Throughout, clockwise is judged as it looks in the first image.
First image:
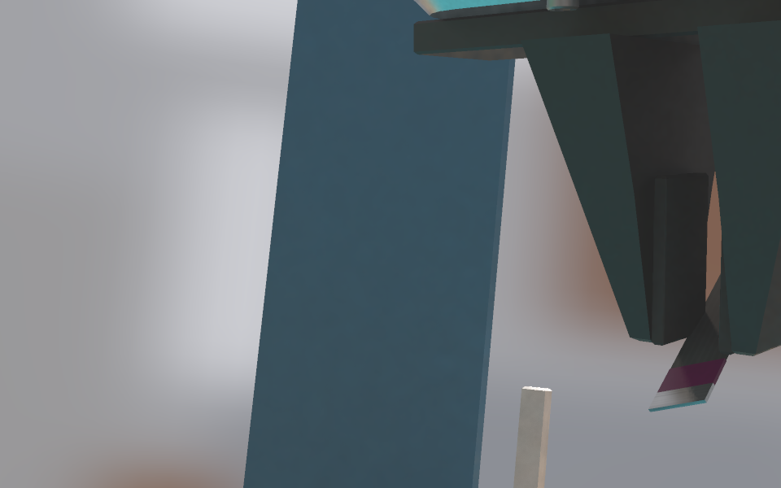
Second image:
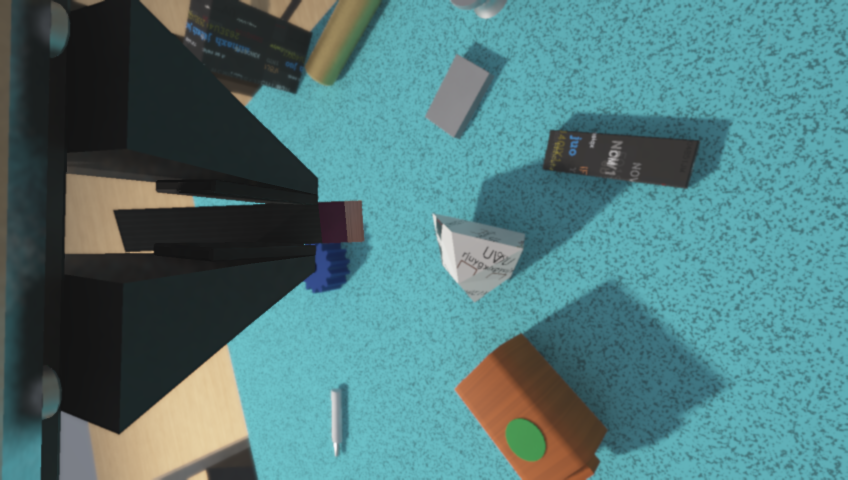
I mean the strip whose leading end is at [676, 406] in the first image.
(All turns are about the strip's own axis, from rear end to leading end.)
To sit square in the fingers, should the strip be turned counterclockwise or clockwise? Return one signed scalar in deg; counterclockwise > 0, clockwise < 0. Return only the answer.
-18.2

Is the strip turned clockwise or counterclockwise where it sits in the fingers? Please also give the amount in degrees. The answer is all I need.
Counterclockwise, 18.2 degrees

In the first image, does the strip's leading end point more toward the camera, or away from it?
Toward
